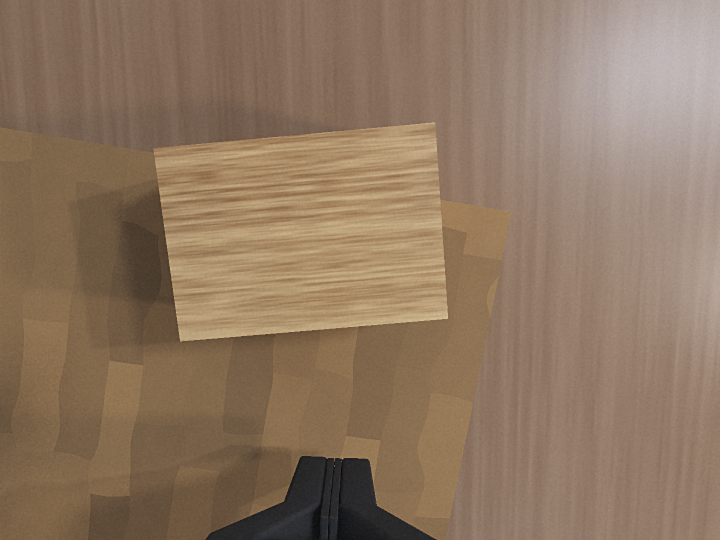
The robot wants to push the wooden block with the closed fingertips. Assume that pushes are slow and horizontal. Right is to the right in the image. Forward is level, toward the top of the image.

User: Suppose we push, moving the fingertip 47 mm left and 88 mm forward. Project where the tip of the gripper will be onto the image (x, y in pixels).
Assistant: [190, 226]

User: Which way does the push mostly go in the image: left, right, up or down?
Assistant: up

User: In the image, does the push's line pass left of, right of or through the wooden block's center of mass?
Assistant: Left of it

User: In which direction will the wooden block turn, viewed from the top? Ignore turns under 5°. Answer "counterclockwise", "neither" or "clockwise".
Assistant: clockwise

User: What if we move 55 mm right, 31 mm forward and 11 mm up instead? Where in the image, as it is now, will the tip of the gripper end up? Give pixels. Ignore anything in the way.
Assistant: [503, 407]

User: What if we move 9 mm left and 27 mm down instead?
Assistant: [316, 440]

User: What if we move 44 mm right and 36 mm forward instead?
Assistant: [461, 378]

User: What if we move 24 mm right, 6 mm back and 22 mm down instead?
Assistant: [398, 461]

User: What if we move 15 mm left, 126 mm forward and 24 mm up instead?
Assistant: [269, 86]
